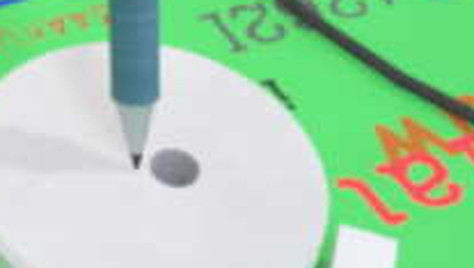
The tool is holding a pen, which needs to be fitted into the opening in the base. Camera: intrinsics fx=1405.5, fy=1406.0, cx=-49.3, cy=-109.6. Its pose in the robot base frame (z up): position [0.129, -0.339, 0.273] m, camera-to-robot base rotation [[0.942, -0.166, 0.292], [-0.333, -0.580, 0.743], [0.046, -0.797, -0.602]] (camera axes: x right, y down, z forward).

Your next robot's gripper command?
Swing the pen's top 10° right and 18° closer to the camera, pivoting on its leading end. Move the pen 7.1 mm right and 2.8 mm farther from the camera. Then guide it straight in.
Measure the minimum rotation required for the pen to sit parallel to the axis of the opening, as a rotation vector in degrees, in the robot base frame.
[21, -1, 0]
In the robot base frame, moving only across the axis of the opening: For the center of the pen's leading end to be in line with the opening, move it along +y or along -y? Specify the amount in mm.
-y, 1.7 mm
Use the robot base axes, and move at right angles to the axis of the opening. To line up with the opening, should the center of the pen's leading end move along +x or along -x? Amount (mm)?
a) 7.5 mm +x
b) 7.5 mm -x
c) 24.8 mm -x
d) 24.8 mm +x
a
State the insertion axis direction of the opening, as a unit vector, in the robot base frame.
[0.00, 0.00, -1.00]
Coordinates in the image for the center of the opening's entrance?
(174, 167)
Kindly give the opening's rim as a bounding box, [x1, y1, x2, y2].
[148, 148, 200, 187]
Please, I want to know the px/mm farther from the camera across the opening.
3.7
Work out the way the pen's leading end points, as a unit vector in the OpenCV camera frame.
[0.06, 0.95, 0.30]
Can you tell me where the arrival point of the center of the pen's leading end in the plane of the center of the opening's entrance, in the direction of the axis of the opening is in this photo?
(136, 169)
